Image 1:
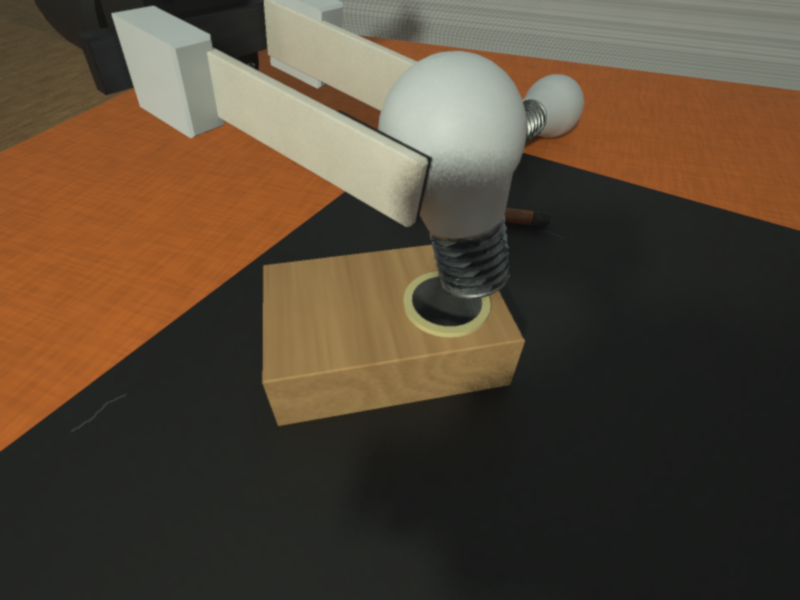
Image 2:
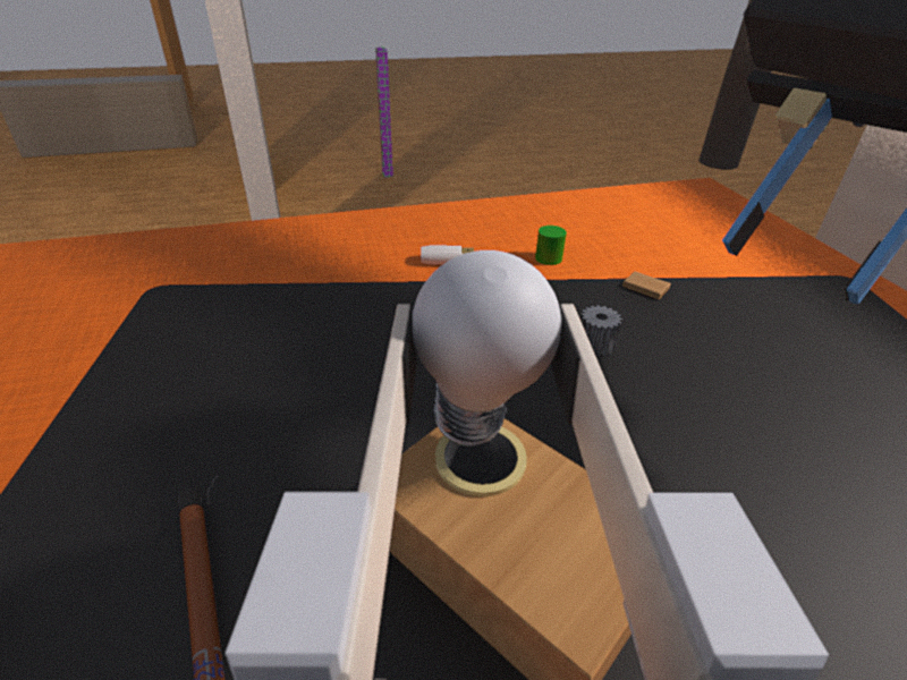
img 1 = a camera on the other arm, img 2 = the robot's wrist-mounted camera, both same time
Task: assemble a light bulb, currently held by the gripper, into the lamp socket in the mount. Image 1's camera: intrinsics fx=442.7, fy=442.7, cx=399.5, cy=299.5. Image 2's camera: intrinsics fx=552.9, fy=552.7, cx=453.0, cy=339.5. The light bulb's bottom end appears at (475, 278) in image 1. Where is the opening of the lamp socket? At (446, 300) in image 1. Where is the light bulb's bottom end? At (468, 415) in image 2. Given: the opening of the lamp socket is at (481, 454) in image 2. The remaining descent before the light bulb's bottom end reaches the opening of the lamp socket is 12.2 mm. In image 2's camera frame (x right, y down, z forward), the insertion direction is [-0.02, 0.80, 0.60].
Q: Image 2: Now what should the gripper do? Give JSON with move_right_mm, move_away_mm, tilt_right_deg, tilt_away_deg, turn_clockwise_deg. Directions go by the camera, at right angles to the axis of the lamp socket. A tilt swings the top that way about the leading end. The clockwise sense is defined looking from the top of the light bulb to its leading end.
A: {"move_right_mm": 5.5, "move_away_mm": -7.5, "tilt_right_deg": -4, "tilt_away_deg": 15, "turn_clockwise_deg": 0}
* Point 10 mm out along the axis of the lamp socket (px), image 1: (449, 281)
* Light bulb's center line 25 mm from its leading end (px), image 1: (465, 219)
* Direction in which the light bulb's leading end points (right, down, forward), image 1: [0.24, 0.76, 0.61]
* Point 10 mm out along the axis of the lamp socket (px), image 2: (482, 436)
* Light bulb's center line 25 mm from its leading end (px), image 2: (475, 378)
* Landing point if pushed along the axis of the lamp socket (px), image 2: (467, 438)
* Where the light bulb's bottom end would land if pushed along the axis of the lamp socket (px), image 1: (471, 301)

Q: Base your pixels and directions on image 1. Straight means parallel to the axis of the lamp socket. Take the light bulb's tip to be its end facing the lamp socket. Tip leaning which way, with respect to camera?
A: Toward the camera.

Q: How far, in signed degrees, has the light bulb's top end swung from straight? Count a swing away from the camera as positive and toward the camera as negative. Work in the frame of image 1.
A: +4°
